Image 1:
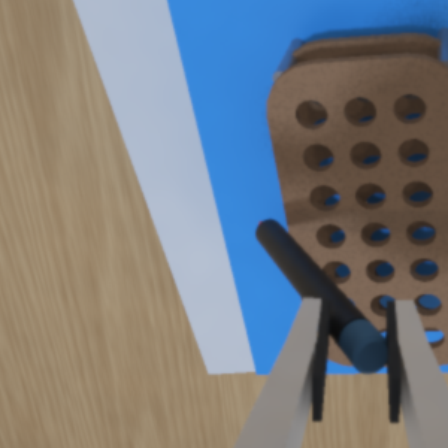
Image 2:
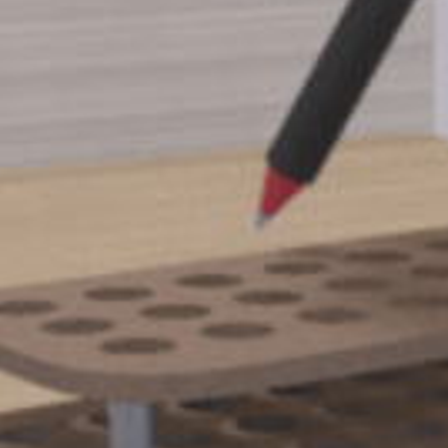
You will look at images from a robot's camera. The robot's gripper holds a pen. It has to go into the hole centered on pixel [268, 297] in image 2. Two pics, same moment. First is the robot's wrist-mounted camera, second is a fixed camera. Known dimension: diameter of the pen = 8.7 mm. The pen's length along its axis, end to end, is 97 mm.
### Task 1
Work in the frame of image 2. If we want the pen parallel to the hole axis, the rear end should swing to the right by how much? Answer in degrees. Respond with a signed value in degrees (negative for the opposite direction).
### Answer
-26.5
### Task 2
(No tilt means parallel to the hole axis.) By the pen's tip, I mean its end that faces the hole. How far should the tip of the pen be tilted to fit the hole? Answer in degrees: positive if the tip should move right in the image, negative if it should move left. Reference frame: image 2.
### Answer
+26.5°
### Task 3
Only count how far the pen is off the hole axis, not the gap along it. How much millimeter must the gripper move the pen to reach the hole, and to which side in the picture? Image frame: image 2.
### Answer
1 mm to the right
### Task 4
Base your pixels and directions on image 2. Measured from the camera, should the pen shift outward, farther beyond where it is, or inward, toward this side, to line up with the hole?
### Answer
Inward
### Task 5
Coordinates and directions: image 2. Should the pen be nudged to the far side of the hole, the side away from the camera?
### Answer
No
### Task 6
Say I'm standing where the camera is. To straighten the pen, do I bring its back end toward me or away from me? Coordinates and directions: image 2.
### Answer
Away
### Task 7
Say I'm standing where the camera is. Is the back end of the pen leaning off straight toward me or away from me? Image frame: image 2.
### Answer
Toward
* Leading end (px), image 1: [260, 222]
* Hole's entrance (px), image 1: [380, 271]
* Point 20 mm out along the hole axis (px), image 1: [375, 311]
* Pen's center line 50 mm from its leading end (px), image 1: [305, 275]
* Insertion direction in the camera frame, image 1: [0.09, -0.46, 0.89]
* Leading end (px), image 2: [257, 227]
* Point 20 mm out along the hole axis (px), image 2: [267, 151]
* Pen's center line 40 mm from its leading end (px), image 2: [378, 7]
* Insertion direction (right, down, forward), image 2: [0.03, 0.96, 0.28]
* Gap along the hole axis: 2 mm
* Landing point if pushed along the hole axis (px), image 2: [258, 241]
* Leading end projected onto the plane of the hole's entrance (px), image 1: [261, 218]
